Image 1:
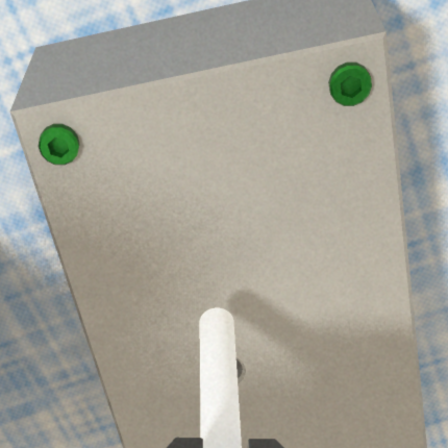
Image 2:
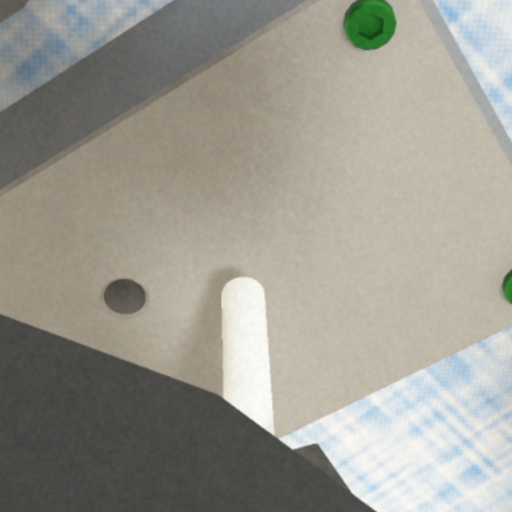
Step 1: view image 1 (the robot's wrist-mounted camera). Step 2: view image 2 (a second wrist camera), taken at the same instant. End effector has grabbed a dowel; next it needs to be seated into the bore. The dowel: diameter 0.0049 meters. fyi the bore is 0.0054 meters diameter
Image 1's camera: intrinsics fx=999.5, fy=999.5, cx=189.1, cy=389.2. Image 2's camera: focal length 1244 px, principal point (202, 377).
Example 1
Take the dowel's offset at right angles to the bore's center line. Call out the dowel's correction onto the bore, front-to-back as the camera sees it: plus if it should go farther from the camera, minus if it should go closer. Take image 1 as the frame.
+16 mm
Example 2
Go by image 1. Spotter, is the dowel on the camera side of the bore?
Yes
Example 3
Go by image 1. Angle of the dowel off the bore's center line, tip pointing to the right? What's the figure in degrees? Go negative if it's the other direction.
0
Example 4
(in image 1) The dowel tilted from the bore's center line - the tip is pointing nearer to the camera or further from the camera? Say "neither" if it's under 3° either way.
neither
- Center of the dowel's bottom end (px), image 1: (216, 321)
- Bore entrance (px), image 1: (226, 371)
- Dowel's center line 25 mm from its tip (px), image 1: (220, 430)
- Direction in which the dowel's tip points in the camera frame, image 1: [0.00, -0.60, 0.80]
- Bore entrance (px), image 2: (124, 299)
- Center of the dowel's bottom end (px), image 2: (242, 293)
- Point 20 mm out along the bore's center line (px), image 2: (114, 396)
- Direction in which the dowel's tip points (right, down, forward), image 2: [0.00, -0.61, 0.80]
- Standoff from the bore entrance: 10 mm
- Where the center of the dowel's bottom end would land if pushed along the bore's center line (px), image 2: (241, 247)
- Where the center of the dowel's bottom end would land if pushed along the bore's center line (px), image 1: (215, 284)
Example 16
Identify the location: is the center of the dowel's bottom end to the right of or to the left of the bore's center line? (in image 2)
Right
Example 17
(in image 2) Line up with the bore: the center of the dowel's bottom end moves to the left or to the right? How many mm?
Left, 14 mm
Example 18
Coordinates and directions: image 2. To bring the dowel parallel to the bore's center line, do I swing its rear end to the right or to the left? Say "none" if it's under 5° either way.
none
